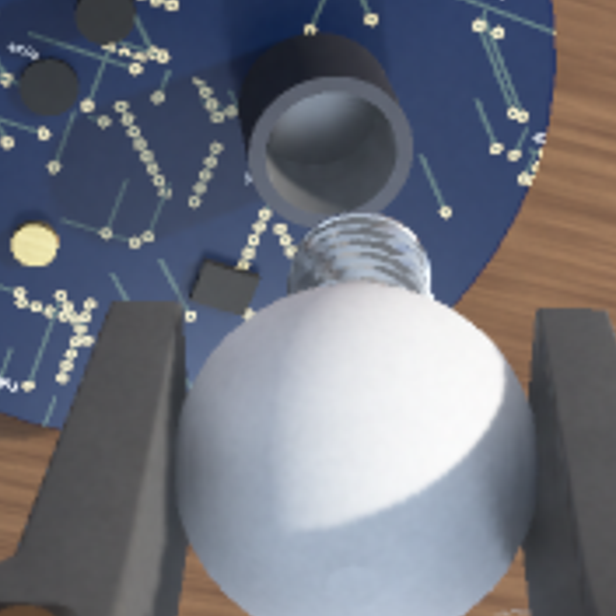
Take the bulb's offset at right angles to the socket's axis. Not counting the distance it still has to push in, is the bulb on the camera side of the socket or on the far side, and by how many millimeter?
On the far side, 1.3 mm.
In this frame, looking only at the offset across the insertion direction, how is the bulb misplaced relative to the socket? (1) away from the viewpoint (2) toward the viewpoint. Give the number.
1
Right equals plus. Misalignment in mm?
-1.0 mm
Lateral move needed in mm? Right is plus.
1.0 mm
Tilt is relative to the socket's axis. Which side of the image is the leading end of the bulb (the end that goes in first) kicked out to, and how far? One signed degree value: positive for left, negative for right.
-9°
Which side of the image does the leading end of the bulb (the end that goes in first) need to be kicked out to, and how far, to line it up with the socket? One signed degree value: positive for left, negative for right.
9°
